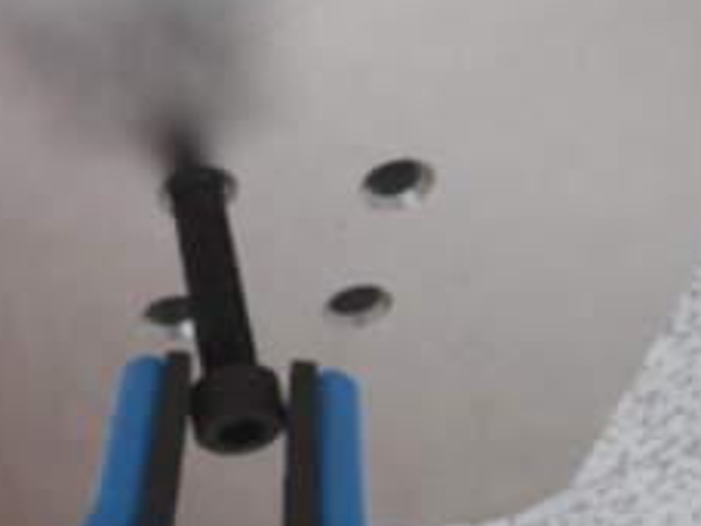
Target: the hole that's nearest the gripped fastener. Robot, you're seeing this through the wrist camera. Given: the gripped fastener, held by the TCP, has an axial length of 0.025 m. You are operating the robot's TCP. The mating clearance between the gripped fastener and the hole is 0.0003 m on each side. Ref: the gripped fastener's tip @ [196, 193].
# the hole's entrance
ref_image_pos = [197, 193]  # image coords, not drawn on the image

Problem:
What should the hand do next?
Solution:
It's lined up and straight, so slide it straight in.
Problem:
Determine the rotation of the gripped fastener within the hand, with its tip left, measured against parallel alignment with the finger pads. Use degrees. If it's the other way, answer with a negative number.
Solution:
13.5
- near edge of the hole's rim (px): [193, 174]
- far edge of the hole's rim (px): [200, 211]
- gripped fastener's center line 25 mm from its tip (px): [241, 429]
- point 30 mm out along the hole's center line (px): [252, 484]
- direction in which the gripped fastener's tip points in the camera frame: [-0.18, -0.69, 0.70]
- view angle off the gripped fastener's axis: 50.4°
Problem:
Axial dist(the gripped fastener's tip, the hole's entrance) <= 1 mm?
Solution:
yes
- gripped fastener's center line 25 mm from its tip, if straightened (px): [241, 429]
